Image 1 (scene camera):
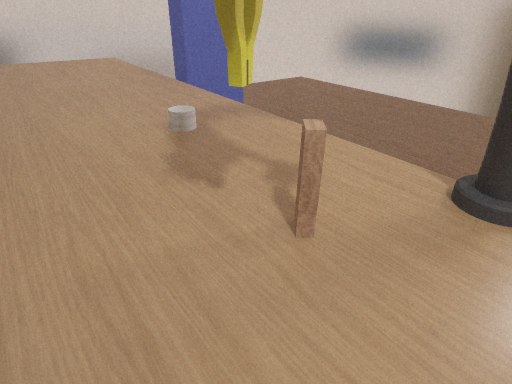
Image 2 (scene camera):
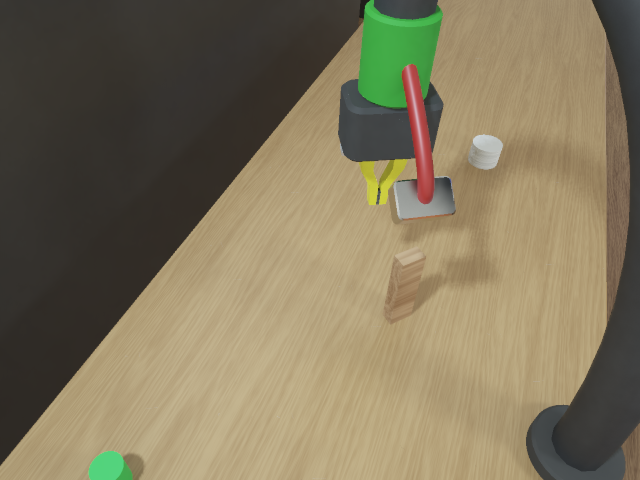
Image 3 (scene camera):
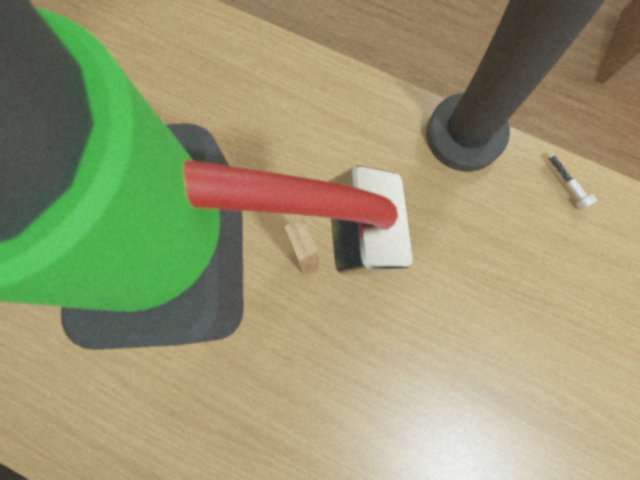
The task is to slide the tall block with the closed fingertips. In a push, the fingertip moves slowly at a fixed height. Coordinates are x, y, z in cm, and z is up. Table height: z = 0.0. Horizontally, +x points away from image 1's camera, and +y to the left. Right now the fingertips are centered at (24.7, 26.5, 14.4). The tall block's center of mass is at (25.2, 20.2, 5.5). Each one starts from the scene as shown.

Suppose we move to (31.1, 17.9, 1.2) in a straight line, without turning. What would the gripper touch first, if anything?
The tall block

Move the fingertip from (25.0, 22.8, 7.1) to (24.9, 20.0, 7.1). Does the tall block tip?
Yes.
